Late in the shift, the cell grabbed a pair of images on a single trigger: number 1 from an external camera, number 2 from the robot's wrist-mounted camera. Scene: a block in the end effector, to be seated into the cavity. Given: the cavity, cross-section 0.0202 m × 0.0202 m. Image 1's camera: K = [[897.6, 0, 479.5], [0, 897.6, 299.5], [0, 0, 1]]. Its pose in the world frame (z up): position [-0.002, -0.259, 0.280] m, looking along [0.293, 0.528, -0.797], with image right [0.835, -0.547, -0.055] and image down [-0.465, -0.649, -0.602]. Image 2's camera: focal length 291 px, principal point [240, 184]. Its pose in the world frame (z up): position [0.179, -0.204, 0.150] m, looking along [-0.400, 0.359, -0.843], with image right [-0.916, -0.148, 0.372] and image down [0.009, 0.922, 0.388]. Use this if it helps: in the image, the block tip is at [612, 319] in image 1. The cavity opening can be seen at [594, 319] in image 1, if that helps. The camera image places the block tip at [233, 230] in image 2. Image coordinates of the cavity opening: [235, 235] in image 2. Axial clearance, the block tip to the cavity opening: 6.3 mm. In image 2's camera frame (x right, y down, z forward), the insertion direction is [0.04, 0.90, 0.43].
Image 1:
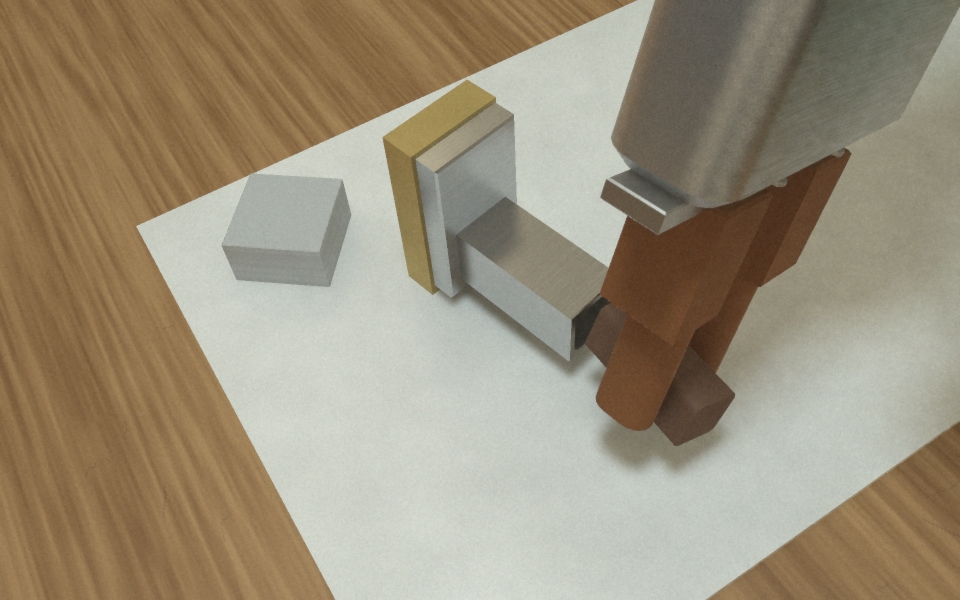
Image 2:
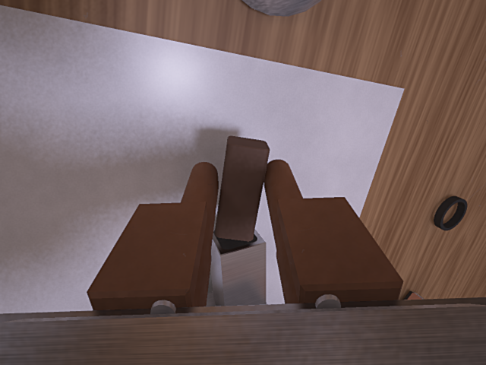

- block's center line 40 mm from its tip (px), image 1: [690, 404]
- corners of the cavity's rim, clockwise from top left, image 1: [575, 319], [615, 284], [611, 319], [573, 353]
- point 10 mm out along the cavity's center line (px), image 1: [616, 335]
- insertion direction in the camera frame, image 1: [-0.70, -0.54, 0.46]
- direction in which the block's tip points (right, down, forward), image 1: [-0.54, -0.66, 0.52]
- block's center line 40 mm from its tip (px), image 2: [245, 156]
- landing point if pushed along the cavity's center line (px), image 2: [234, 240]
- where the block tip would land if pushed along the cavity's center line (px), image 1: [598, 309]
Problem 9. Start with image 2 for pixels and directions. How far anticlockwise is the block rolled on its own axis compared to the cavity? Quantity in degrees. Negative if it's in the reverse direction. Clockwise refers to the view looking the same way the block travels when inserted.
-21
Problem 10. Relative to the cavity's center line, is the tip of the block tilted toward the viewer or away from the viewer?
toward
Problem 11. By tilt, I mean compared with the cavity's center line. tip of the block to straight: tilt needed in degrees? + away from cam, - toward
+5°
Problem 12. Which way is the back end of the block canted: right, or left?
It's canted right.
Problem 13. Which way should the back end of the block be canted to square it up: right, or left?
It should be canted left.
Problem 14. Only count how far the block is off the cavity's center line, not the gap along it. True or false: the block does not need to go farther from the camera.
False
